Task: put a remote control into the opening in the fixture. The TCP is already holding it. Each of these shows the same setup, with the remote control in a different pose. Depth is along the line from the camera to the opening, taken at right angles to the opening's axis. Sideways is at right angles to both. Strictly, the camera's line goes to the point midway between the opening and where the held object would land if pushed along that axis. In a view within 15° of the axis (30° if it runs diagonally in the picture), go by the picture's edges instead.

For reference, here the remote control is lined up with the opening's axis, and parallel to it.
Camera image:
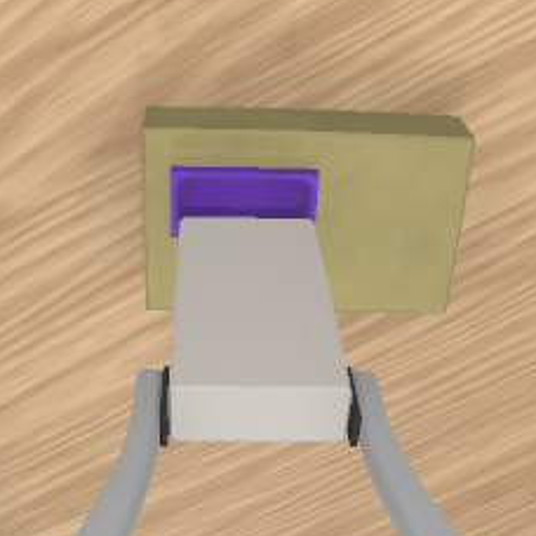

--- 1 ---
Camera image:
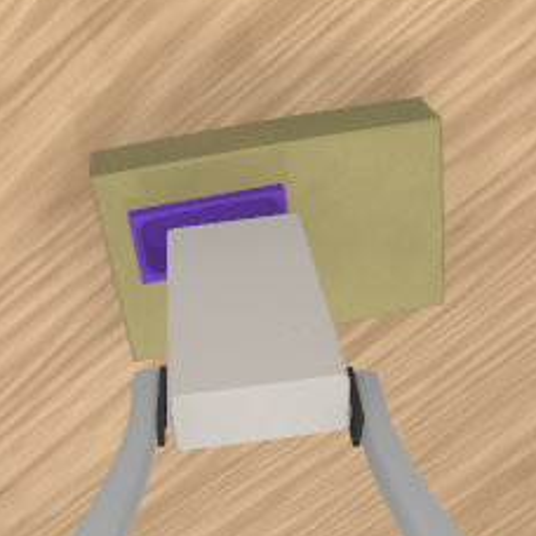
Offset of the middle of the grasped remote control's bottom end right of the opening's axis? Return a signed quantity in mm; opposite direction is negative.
6
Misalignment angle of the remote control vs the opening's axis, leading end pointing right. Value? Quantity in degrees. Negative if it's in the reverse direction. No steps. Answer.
3
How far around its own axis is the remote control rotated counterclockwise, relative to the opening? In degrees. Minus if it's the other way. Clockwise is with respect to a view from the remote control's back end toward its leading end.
-2

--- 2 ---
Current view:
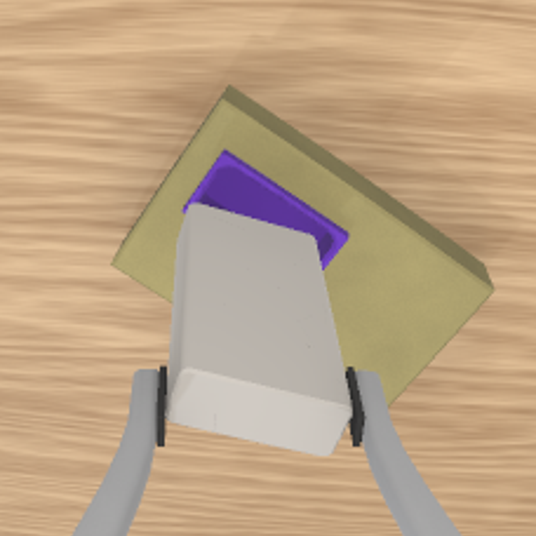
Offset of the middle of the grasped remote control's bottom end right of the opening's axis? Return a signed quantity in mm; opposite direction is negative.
-5
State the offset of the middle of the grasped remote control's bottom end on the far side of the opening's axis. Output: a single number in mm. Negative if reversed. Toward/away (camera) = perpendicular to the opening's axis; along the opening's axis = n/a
1
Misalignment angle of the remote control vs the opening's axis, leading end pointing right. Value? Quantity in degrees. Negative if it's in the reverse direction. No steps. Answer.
-7
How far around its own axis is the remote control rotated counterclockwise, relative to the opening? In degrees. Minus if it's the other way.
16

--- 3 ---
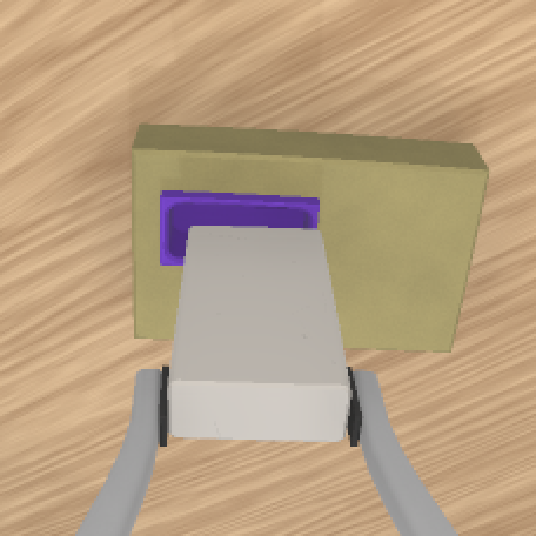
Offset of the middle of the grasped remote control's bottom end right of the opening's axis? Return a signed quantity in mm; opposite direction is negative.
5
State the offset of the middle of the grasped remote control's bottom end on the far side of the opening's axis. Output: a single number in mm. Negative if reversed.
3
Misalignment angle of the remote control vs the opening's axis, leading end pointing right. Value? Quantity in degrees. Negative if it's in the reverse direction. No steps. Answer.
0
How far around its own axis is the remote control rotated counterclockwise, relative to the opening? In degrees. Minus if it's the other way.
1

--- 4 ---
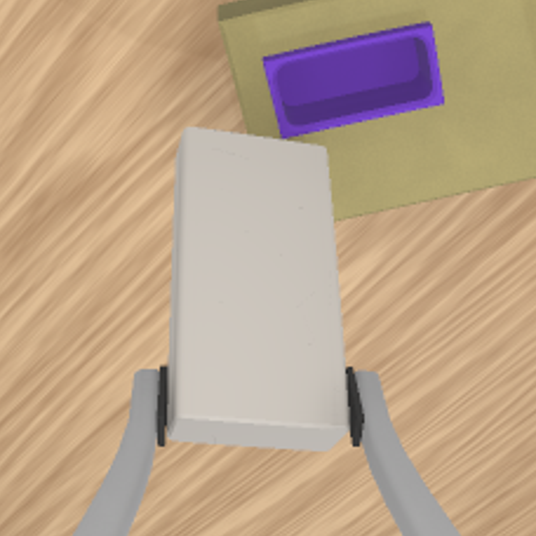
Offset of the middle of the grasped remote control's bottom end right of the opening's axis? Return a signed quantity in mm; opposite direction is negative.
-33
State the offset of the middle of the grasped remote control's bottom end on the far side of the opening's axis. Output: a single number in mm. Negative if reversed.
9
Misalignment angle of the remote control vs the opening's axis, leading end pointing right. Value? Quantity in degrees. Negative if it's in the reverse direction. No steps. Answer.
9
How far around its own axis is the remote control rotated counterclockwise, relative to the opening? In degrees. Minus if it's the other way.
-26

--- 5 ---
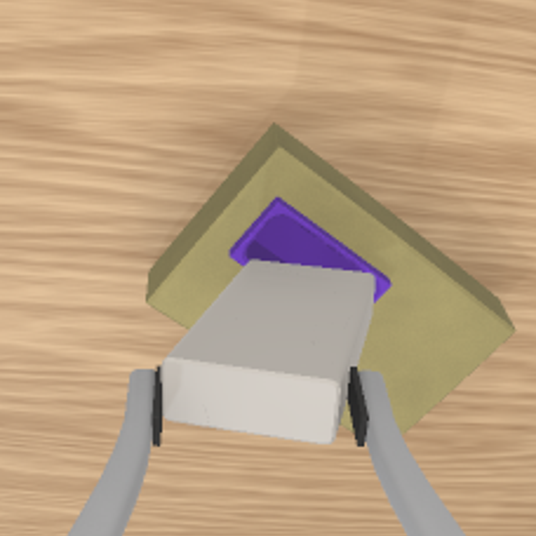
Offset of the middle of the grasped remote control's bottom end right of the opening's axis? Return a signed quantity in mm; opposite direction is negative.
-2
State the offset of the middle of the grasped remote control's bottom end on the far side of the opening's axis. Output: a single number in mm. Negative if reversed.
1
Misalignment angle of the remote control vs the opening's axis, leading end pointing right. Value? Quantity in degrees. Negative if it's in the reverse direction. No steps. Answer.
13
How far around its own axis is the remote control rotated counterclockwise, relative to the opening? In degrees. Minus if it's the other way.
37

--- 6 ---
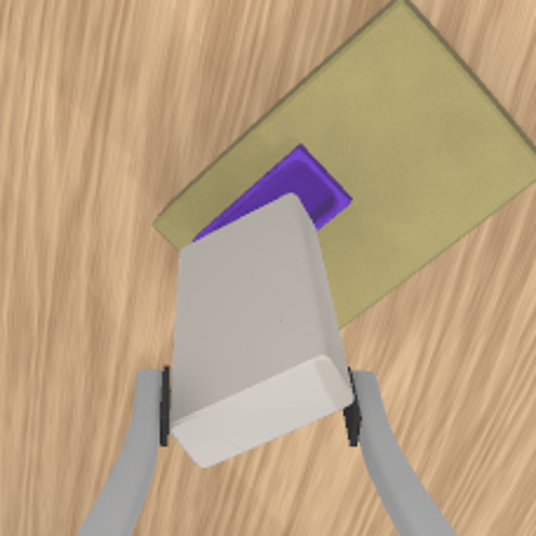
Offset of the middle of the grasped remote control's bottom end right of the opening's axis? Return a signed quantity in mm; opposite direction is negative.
-4
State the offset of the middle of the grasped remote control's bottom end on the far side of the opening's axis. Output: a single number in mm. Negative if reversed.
3
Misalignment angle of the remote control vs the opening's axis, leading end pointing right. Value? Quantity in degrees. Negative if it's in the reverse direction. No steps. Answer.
-14
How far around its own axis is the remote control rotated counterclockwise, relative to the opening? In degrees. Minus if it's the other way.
-16
